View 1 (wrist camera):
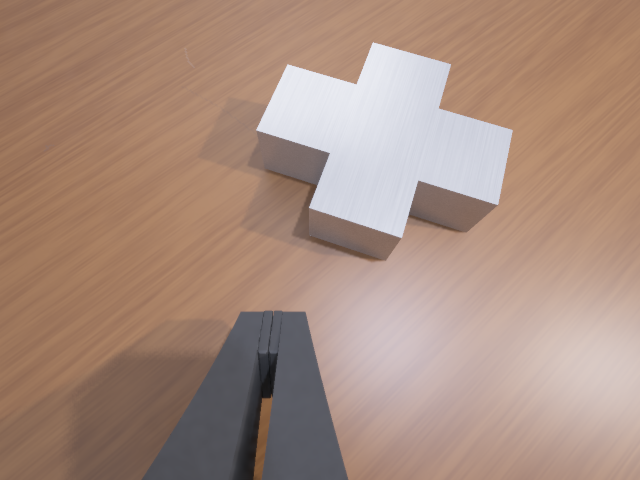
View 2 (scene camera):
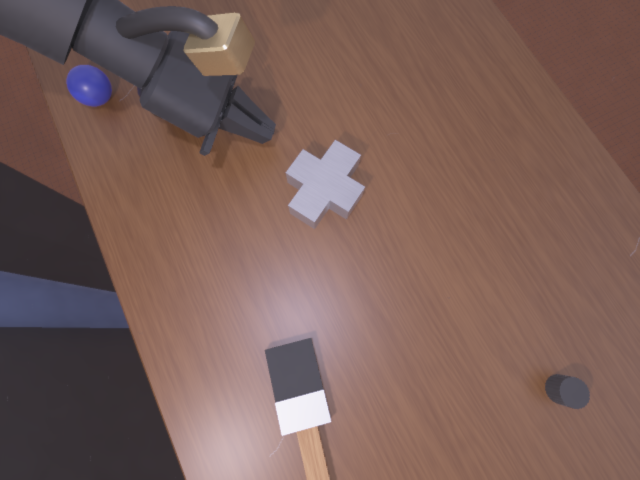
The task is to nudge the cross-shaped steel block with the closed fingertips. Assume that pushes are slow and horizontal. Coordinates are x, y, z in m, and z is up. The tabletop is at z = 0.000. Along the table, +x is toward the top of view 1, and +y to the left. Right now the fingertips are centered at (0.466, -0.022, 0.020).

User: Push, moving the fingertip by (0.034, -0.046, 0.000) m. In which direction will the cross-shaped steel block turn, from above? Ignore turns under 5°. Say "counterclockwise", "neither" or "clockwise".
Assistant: counterclockwise

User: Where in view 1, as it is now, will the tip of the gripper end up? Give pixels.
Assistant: (423, 225)

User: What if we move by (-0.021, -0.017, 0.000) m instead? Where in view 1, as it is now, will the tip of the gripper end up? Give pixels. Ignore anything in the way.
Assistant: (336, 412)
